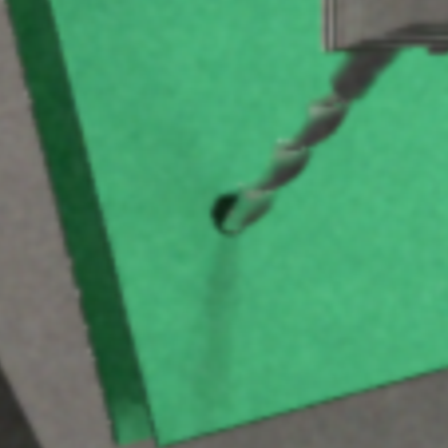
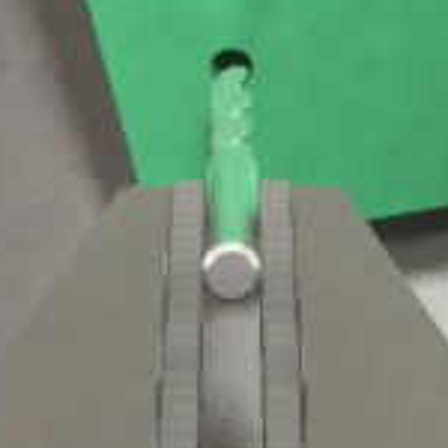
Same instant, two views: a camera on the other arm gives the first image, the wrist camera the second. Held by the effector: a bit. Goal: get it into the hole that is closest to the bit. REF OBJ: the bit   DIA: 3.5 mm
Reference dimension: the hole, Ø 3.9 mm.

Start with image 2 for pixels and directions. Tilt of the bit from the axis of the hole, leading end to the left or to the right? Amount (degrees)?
1° left
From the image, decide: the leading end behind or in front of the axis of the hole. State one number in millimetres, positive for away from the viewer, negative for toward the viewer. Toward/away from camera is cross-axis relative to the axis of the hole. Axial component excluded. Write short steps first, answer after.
Image 2: leading end at (231, 81), hole at (231, 67)
Image 1: leading end at (237, 218), hole at (231, 214)
Let g be the gap along the axis, d the offset away from image 2's camera, and s the offset to the right in image 2
s ≈ 0.0 mm
In image 2 it looks 1.2 mm out along the axis: 0.53 g + 0.85 d = 1.2
In image 1 it looks 0.5 mm across the axis (down is positive): 0.99 d + 0.16 s = 0.5
Solving: g = 1.5 mm, d = 0.5 mm
Answer: 0.5
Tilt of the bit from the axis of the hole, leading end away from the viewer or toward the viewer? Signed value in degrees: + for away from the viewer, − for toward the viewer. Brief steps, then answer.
If it were straight, the bit would be seen about 32° from end-on
It's seen about 12° from end-on
Its back end leans 32 - 12 = 20° toward the viewer, so its leading end points away from the viewer
Answer: 20
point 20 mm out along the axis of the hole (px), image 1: (308, 203)
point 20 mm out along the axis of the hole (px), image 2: (225, 206)
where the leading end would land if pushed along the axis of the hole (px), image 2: (231, 71)
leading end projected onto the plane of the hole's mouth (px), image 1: (231, 219)
